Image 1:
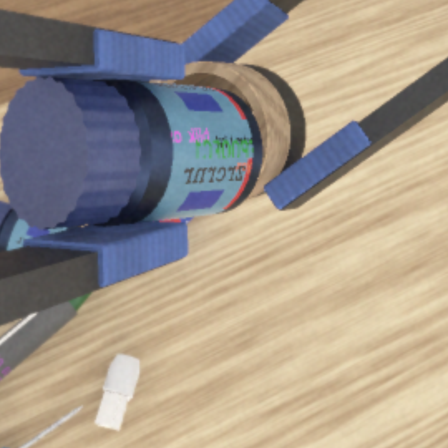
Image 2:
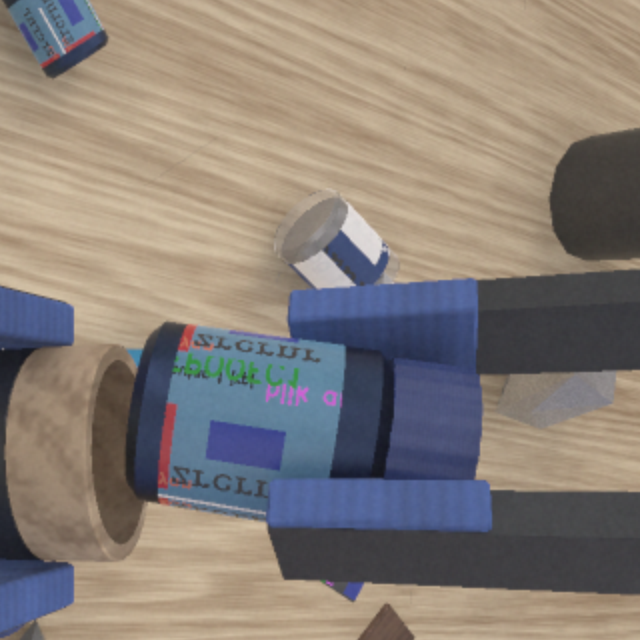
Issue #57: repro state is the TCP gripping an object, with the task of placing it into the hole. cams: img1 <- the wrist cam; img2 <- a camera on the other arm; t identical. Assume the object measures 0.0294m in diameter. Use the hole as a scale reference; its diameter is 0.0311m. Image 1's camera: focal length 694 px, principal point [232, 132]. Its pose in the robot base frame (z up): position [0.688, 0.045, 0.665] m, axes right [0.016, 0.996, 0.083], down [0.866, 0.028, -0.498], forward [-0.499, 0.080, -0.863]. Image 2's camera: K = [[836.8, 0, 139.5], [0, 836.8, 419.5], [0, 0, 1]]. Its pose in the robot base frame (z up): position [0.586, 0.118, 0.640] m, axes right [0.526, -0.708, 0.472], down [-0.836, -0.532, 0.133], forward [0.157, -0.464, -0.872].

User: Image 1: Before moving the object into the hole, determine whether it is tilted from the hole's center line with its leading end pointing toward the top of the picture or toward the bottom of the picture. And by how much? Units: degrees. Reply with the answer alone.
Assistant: Down, 5°
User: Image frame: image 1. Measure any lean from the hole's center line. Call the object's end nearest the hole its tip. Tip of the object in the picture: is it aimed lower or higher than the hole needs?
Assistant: lower
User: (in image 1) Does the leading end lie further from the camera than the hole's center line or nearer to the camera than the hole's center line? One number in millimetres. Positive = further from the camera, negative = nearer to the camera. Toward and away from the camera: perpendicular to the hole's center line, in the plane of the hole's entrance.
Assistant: -7.0
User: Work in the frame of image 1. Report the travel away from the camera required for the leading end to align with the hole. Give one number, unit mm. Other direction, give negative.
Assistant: +7.0
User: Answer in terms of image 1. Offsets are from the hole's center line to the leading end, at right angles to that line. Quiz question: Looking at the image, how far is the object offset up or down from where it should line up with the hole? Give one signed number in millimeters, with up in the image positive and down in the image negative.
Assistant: -4.2 mm
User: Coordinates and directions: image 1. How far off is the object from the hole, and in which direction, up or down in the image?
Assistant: 4.2 mm down
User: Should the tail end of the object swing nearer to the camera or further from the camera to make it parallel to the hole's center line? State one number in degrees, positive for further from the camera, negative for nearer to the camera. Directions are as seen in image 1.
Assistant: -12
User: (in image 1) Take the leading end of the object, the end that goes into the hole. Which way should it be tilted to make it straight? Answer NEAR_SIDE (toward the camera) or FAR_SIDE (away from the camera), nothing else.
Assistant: FAR_SIDE
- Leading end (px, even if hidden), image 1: [218, 150]
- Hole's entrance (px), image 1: [201, 135]
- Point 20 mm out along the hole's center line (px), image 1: [156, 141]
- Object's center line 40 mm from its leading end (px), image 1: [82, 152]
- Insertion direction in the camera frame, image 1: [0.47, -0.06, 0.88]
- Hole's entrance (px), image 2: [122, 451]
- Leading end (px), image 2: [142, 409]
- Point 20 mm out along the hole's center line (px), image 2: [239, 450]
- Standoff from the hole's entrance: 4.9 mm
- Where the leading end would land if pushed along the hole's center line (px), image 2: [113, 410]
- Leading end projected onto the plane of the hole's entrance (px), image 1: [228, 149]
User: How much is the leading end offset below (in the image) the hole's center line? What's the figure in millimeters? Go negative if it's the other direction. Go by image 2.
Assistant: -7.0
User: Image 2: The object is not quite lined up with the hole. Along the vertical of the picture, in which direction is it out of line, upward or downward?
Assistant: Upward
